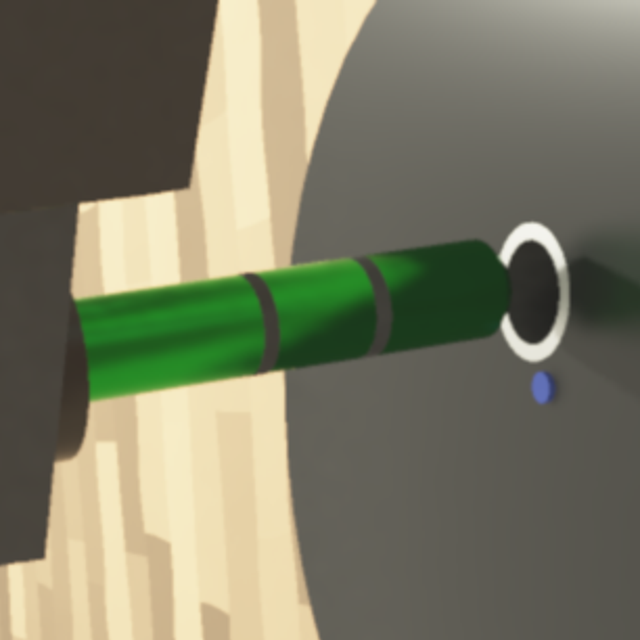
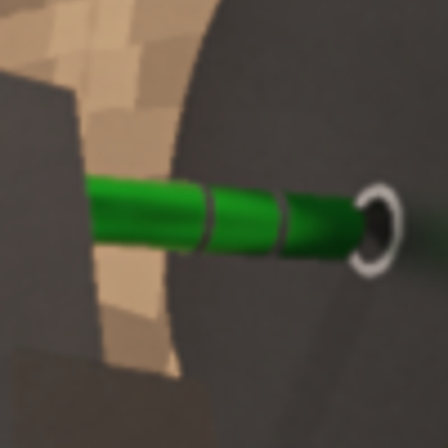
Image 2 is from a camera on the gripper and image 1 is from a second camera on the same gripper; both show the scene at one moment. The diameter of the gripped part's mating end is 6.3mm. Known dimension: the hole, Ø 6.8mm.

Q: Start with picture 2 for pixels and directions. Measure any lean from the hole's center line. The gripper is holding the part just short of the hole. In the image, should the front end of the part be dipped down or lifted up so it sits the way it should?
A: down
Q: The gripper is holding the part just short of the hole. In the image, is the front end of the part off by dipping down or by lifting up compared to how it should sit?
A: up
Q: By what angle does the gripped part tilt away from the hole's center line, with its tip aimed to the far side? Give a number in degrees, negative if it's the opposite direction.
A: -4
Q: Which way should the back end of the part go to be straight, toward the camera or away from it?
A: Toward the camera, by 4°.
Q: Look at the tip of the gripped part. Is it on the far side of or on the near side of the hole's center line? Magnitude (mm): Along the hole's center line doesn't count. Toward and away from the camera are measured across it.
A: near side, 1 mm
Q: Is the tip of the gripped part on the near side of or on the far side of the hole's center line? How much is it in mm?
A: near side, 1 mm
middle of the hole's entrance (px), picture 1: [531, 292]
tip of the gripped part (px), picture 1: [491, 286]
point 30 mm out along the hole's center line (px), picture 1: [82, 324]
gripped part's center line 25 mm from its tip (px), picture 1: [127, 343]
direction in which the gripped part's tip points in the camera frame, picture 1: [0.96, -0.17, 0.24]
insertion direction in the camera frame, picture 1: [0.98, -0.09, 0.18]
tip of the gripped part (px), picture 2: [353, 229]
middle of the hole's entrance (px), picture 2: [374, 230]
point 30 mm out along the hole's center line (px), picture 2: [101, 188]
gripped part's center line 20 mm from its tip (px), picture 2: [165, 215]
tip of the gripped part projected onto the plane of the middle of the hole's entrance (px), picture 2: [376, 233]
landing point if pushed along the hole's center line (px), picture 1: [533, 283]
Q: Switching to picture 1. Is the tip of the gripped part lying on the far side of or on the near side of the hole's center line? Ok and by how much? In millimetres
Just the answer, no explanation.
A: 0 mm
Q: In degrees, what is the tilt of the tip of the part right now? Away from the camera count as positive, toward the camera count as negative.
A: +4°
